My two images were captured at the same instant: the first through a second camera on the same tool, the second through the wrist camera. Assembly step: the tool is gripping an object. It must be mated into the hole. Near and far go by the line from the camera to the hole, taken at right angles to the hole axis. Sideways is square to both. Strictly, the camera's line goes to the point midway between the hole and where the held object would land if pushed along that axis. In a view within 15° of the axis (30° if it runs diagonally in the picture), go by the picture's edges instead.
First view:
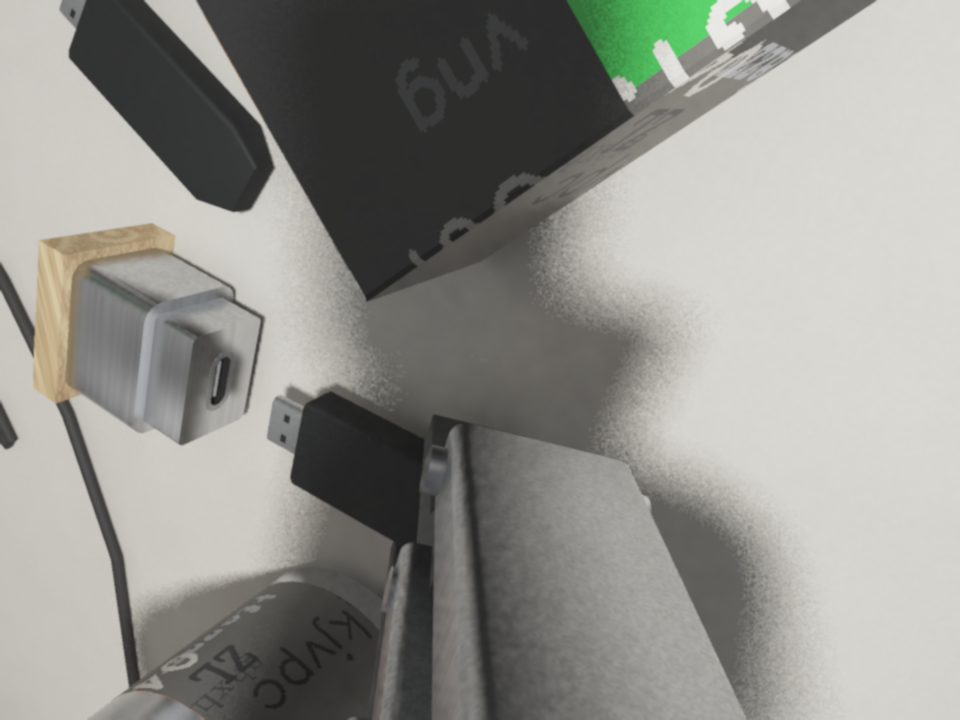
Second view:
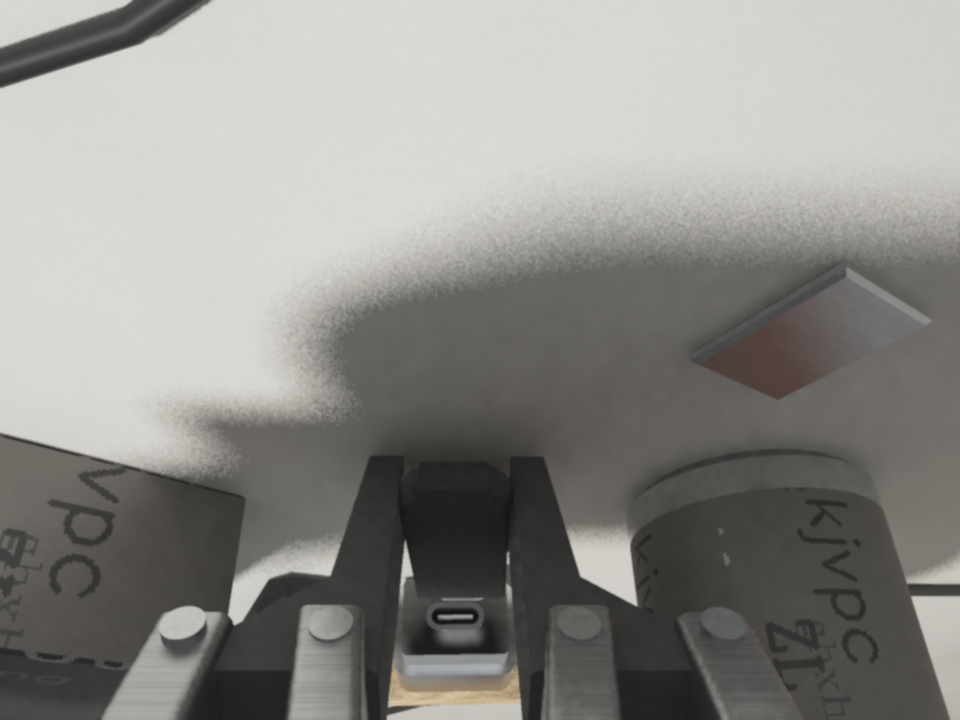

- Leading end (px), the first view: [273, 417]
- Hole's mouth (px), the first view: [220, 381]
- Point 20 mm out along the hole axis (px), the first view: [316, 440]
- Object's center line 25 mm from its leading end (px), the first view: [405, 488]
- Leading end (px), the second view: [462, 593]
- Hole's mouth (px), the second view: [455, 616]
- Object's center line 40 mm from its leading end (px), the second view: [455, 497]
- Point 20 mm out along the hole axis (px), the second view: [455, 583]
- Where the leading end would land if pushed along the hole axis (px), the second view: [461, 610]
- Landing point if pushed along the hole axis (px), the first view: [223, 386]

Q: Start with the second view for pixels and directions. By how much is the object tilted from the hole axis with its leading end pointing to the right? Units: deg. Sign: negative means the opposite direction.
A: 2.1

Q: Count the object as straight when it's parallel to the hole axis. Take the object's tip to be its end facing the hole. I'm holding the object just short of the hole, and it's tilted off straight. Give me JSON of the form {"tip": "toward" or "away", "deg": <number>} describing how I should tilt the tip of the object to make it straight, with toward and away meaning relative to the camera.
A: {"tip": "away", "deg": 1.8}

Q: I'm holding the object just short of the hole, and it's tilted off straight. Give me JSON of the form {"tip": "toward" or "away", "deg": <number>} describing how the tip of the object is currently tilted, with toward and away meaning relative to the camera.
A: {"tip": "toward", "deg": 1.8}

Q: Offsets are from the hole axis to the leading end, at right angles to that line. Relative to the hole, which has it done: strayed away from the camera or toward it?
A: away

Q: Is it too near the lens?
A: No

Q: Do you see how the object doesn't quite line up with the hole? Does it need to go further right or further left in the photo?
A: It needs to go further left.

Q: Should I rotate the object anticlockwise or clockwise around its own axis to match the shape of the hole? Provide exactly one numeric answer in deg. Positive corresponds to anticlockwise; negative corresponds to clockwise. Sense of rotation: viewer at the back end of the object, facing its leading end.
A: 0.7

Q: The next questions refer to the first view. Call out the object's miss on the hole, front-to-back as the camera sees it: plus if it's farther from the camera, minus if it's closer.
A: +1.5 mm

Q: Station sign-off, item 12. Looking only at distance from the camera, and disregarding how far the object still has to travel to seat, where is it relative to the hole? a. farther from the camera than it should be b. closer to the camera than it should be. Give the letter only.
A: a
